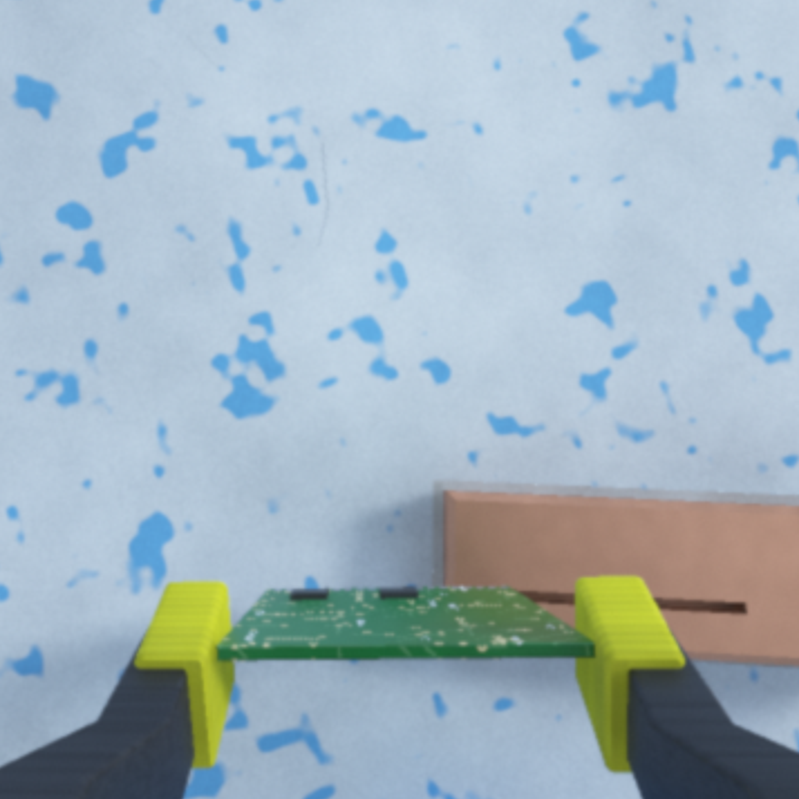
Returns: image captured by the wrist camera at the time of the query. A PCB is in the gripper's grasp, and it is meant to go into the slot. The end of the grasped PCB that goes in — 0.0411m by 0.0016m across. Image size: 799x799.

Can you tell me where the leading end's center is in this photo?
(386, 592)
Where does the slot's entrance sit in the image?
(620, 601)
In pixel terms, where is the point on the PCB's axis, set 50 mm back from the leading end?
(399, 636)
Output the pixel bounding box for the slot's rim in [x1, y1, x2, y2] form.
[498, 589, 747, 614]
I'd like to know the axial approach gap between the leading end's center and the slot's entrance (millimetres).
4 mm
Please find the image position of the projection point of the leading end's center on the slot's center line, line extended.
(627, 605)
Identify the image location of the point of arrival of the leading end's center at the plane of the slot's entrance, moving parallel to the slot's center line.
(386, 589)
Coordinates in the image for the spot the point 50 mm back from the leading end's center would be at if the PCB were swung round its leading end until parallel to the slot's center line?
(391, 644)
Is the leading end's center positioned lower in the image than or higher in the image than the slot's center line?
Higher
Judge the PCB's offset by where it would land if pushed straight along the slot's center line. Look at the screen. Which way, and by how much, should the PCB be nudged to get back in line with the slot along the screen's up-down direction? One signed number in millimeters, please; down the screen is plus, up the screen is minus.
+2 mm
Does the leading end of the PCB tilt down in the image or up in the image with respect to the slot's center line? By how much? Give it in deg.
Down, 1.1°
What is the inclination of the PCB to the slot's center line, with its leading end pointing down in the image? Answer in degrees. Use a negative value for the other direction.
1.1
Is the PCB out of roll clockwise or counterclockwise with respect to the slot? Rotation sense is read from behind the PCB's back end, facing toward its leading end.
Counterclockwise
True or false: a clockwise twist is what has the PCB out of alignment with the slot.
False
